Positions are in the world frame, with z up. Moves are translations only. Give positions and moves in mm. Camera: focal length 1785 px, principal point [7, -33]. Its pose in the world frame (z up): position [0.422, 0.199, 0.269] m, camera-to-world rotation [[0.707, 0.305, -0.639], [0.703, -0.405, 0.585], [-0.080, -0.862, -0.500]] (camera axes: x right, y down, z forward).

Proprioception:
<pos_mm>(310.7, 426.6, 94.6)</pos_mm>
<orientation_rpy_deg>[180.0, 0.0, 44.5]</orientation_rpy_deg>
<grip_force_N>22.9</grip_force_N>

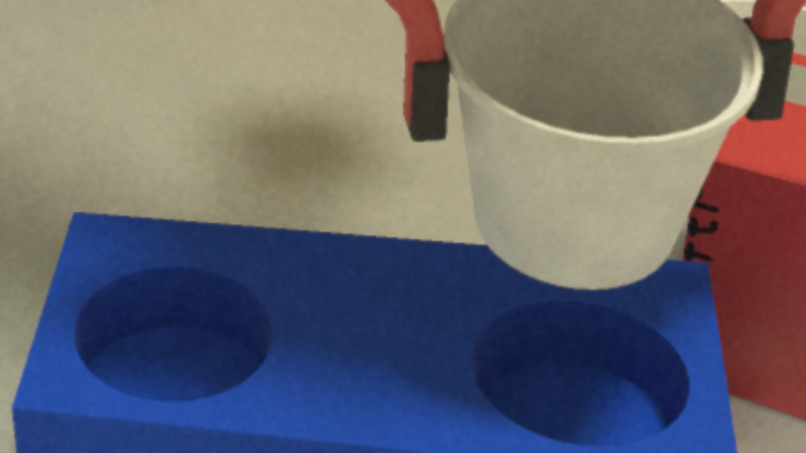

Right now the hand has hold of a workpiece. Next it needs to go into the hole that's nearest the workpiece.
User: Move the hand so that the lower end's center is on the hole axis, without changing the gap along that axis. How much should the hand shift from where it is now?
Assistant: (5.2, -2.6, 0.0)

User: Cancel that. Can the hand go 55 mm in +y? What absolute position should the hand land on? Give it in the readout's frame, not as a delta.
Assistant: (310.7, 481.6, 94.6)

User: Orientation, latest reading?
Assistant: [180.0, 0.0, 44.5]
